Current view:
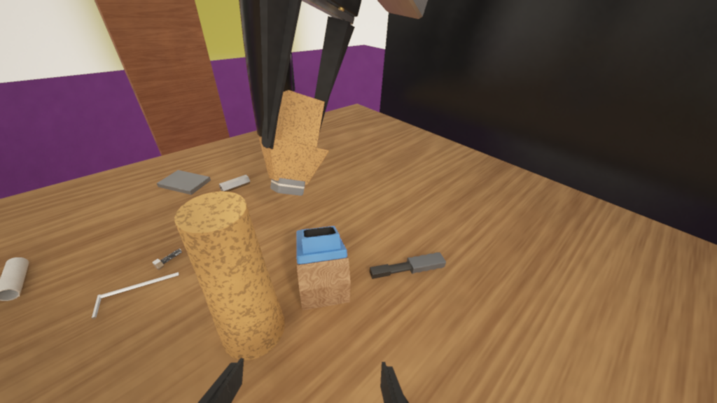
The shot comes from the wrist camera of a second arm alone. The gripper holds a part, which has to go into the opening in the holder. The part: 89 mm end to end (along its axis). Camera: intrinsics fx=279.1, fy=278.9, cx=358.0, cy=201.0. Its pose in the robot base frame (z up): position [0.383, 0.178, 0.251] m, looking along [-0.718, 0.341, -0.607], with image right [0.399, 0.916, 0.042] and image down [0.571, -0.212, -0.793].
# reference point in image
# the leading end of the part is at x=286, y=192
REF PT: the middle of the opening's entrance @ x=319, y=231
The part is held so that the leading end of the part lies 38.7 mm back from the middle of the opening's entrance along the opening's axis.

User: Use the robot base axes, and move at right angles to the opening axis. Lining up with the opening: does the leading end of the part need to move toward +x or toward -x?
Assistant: +x
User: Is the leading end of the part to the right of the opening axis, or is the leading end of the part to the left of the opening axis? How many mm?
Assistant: Left, 26.7 mm
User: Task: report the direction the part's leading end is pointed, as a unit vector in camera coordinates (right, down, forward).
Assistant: [-0.19, 0.97, 0.12]
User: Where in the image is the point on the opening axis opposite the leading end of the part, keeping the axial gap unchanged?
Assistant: x=315, y=191
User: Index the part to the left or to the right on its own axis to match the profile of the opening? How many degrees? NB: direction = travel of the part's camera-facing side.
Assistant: Left, 21°
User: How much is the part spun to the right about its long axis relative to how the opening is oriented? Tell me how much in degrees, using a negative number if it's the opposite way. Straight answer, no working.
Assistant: 21
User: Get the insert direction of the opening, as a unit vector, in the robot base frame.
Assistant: [0.47, -0.09, -0.88]
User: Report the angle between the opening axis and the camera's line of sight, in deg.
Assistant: 75°
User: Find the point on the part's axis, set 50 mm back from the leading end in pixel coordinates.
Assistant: x=295, y=139
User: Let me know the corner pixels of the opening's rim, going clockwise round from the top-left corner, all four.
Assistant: x=303, y=229, x=332, y=226, x=336, y=233, x=304, y=237
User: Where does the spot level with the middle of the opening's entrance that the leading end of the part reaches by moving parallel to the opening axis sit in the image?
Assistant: x=290, y=231
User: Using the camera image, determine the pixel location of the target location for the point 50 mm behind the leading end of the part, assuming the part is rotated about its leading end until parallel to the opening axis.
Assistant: x=280, y=138
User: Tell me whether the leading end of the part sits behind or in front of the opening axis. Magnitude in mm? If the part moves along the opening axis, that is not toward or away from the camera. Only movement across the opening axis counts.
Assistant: Hard to tell from this view: probably between 5.0 mm behind and 20.0 mm behind. A closer look or another angle would help.
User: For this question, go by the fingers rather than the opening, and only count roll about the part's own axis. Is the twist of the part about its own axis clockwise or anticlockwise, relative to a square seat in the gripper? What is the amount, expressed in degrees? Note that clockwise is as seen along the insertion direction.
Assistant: Clockwise, 30°
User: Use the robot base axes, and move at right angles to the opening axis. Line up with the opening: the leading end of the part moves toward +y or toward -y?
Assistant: +y
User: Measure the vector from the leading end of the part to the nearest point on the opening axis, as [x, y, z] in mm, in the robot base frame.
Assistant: [18.1, 23.7, 7.2]
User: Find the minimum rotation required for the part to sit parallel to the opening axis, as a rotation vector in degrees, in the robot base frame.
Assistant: [13, -3, 7]
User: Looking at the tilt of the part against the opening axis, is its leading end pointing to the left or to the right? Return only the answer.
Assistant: Left
